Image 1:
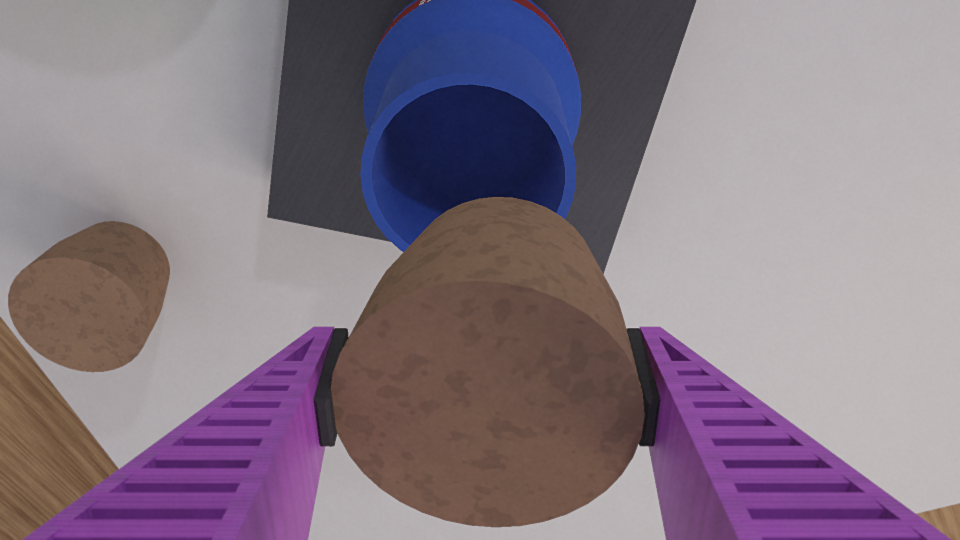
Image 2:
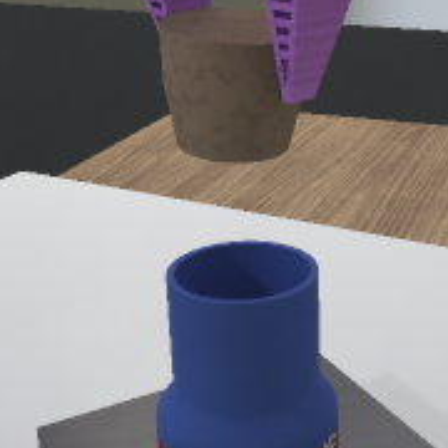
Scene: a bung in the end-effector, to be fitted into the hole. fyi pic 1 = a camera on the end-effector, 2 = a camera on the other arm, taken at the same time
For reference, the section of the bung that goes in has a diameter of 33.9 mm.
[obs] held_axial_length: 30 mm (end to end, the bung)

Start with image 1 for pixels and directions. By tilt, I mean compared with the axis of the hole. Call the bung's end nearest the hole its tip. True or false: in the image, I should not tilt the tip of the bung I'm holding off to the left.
False
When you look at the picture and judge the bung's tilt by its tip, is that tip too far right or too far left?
The tip is too far right.
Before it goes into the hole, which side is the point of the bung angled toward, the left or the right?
It's angled toward the right.
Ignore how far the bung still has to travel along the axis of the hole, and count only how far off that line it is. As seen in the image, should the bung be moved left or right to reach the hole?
Left
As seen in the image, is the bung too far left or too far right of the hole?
Too far right
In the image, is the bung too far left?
No
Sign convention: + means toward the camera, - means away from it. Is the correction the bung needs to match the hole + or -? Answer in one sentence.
The correction is +.
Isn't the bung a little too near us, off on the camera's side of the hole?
No
